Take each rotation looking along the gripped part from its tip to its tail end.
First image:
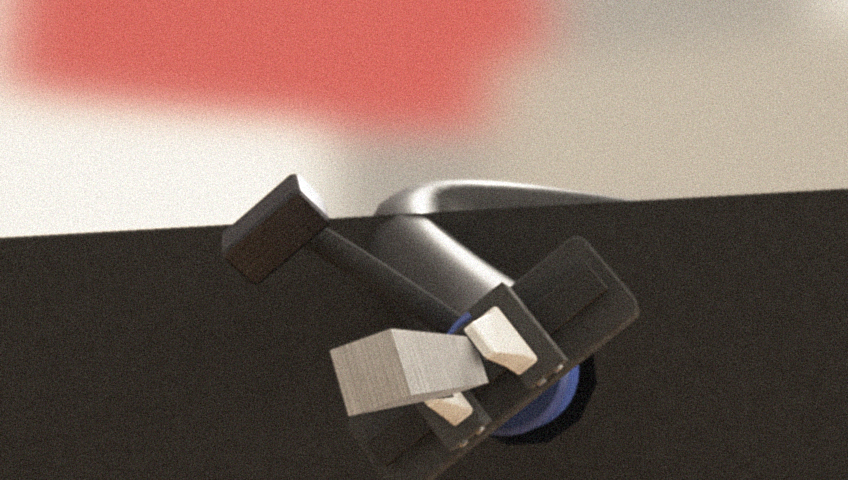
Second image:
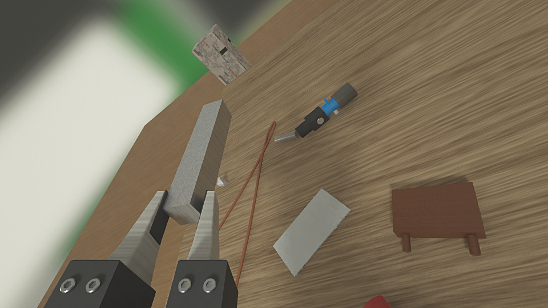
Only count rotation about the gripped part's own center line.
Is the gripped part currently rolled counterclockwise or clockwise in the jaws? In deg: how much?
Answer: 20° clockwise
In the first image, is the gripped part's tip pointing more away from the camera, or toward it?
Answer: Toward
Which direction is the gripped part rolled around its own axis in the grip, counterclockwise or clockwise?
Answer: Clockwise
